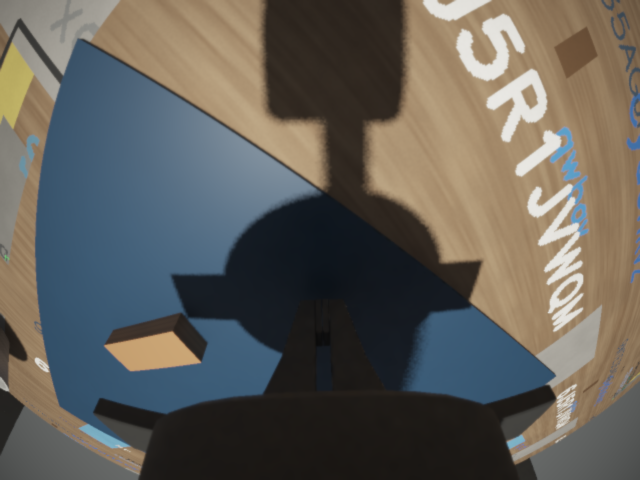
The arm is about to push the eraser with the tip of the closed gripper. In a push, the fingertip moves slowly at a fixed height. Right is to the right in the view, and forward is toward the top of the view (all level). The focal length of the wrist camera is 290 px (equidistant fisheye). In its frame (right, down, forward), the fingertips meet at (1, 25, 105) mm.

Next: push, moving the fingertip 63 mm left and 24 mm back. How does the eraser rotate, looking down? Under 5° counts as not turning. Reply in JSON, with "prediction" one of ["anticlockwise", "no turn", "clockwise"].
{"prediction": "no turn"}

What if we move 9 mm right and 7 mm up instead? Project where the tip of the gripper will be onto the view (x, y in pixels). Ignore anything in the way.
(346, 319)

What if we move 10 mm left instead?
(295, 306)

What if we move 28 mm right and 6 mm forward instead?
(397, 292)

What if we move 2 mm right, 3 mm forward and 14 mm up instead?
(330, 328)

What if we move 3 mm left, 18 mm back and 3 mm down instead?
(315, 332)
